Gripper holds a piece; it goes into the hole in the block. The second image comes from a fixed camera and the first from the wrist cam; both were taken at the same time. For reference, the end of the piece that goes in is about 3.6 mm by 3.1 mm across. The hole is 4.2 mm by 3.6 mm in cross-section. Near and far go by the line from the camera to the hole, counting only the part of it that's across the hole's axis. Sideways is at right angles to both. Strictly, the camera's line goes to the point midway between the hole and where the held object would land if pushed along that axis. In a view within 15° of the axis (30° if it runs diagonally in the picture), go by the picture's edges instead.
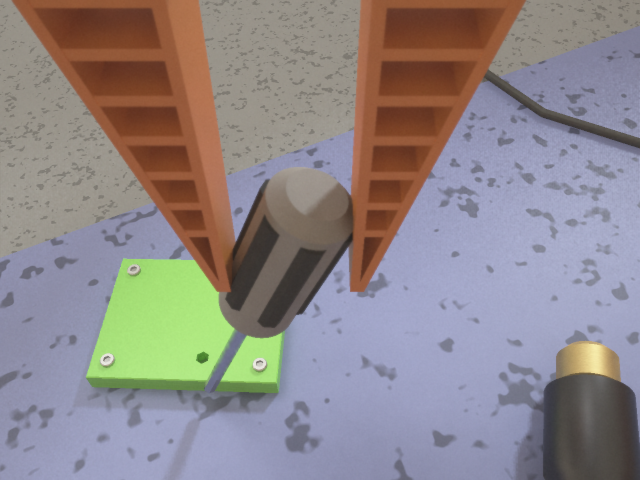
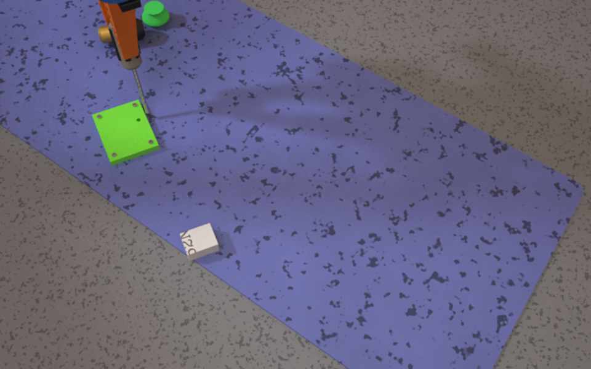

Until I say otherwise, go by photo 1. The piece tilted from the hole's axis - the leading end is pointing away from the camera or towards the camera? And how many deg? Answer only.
11.8 deg away
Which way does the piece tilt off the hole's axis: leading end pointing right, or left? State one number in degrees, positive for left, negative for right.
19.8
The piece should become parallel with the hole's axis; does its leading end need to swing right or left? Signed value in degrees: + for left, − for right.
-19.8
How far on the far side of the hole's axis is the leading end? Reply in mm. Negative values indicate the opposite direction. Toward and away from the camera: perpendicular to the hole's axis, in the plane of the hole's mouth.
-10.9
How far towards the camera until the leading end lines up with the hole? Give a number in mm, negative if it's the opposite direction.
-10.9
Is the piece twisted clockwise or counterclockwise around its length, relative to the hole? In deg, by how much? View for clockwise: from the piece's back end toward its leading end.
3.1 deg counterclockwise
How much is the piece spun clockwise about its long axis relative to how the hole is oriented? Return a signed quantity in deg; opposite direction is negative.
-3.1
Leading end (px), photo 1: [209, 388]
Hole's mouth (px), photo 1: [202, 357]
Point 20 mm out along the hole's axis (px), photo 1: [189, 322]
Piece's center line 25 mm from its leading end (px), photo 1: [230, 350]
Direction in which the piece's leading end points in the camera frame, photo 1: [-0.35, 0.57, 0.75]
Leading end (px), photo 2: [147, 112]
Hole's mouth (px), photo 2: [138, 119]
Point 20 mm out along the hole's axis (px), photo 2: [134, 106]
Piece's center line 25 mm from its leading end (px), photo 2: [140, 89]
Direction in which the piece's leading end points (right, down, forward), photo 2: [0.12, 0.78, 0.61]
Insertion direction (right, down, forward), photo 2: [-0.04, 0.52, 0.86]
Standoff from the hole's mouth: 0.7 mm
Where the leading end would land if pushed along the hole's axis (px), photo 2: [147, 113]
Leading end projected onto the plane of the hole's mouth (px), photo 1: [209, 389]
